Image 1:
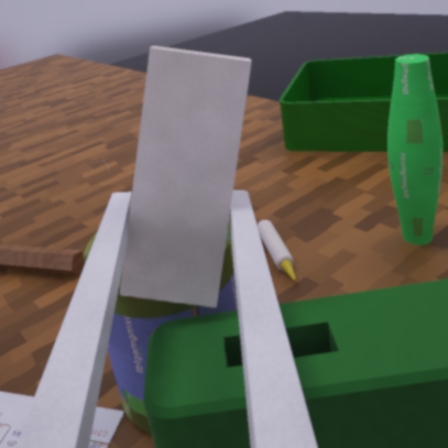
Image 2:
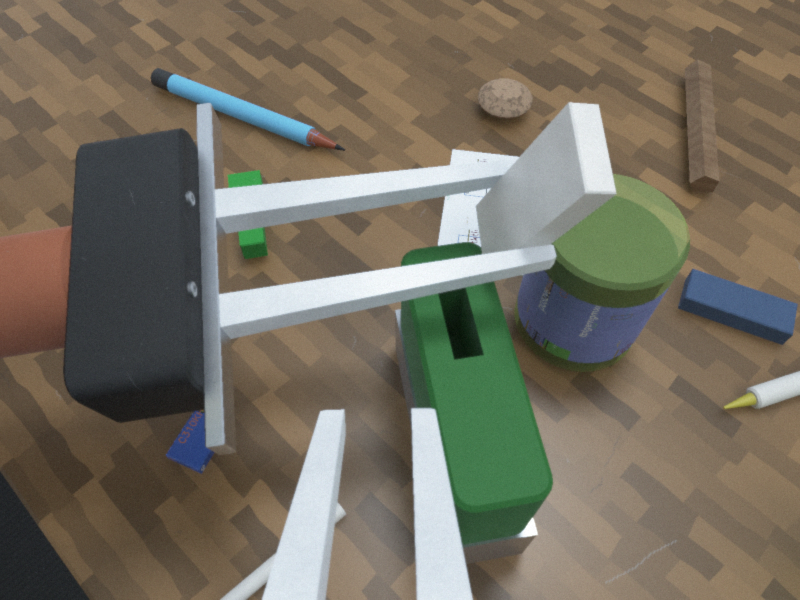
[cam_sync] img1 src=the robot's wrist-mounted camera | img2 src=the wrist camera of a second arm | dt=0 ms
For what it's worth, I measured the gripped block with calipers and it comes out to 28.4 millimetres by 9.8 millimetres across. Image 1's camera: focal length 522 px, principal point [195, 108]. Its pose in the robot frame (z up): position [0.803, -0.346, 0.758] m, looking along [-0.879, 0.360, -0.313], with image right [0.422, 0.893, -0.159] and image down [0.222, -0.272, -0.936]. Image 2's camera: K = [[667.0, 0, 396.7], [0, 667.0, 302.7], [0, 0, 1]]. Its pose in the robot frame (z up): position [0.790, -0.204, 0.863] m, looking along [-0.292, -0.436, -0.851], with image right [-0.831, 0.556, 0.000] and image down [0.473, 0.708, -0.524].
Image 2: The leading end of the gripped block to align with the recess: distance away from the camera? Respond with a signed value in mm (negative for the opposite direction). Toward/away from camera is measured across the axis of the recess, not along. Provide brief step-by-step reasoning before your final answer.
Image 2: tip at [491, 241], recess at [460, 322]
Image 1: tip at [168, 294], recess at [278, 344]
Let g be the gap along the axis, d the offset away from image 2's camera, and s the offset to the right in image 2
s ≈ 6.1 mm
In image 2 it looks 32.6 mm out along the axis: 0.51 g + 0.86 d - 0.02 s = 32.6
In image 1 it looks 16.0 mm out along the axis: 0.73 g + 0.21 d + 0.65 s = 16.0
Solving: g = 6.7 mm, d = 34.1 mm
So: -34.1

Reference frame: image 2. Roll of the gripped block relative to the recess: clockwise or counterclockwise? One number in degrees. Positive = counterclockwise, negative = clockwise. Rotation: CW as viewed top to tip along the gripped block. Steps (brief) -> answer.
Across its tip, its midline runs from [486, 208] to [496, 274]
Matched to the recess, that would run from [485, 208] to [497, 274]
So it's rolled about 2° clockwise
So: -2

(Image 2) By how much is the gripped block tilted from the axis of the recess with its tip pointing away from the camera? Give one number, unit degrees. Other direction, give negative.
11
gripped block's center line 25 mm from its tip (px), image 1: [179, 214]
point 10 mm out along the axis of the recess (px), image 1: [274, 313]
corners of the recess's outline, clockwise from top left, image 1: [223, 337], [327, 321], [339, 351], [226, 367]
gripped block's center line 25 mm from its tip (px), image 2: [519, 214]
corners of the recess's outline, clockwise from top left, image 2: [437, 290], [465, 286], [484, 355], [454, 359]
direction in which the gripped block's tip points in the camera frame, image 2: [-0.26, 0.28, 0.92]
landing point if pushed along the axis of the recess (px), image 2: [489, 251]
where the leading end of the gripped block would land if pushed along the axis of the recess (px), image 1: [172, 313]
